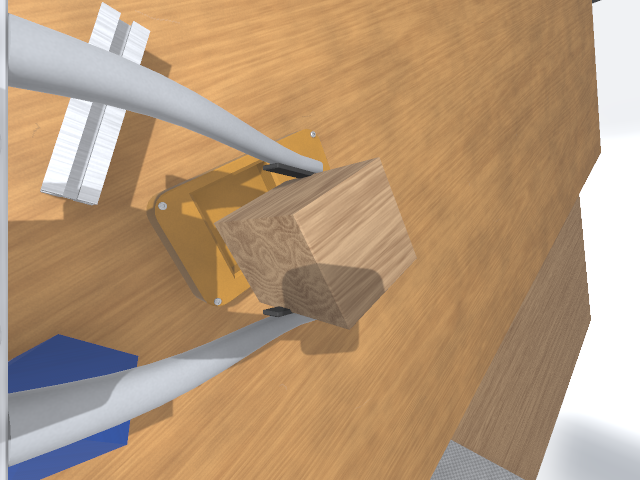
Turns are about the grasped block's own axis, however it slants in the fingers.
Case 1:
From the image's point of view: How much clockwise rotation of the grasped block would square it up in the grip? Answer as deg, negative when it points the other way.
+31.2

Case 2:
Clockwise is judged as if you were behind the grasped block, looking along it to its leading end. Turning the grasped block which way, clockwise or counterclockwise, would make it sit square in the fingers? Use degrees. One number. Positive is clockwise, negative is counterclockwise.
+31.2
